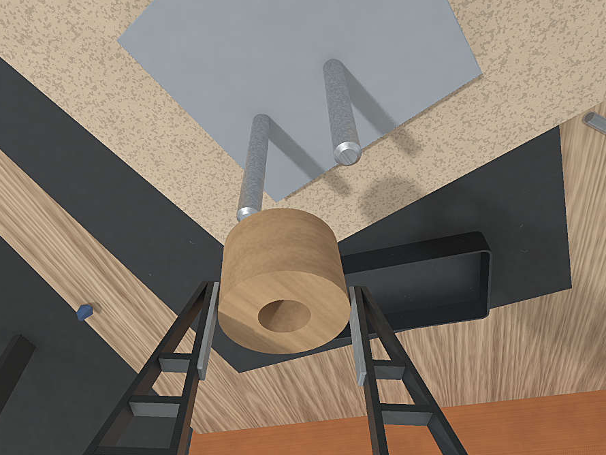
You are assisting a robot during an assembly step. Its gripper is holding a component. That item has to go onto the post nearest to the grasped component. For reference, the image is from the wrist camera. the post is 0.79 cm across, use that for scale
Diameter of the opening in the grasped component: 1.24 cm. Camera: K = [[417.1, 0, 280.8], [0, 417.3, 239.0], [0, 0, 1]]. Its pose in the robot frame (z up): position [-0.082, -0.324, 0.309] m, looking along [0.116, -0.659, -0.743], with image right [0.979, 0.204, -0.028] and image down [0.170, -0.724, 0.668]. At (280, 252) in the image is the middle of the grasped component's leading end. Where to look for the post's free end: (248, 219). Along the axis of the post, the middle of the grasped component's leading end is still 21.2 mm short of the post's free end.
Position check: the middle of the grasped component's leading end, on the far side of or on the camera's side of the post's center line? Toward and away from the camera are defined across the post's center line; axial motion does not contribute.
Camera's side
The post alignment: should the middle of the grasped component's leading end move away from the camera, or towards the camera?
Away
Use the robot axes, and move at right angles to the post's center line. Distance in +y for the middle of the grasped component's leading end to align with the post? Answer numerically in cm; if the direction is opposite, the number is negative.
-0.83
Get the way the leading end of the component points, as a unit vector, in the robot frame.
[-0.06, -0.01, -1.00]
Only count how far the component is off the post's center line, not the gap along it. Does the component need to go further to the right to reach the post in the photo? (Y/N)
N
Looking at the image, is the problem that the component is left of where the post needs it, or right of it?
It's right of it.
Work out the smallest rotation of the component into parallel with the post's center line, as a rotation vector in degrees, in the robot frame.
[1, -4, 0]
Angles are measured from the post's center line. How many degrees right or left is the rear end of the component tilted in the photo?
4° right.
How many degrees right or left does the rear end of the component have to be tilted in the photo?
4° left.
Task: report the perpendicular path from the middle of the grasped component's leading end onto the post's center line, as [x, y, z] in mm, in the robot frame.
[-9.7, -8.3, 0.0]
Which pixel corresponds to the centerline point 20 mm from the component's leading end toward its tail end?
(284, 310)
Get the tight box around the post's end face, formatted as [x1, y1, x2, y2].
[240, 213, 256, 225]
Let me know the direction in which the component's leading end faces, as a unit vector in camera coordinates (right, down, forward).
[-0.04, -0.67, 0.74]
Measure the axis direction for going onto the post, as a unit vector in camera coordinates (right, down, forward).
[0.03, -0.67, 0.74]
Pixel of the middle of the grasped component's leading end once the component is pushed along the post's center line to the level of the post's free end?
(282, 205)
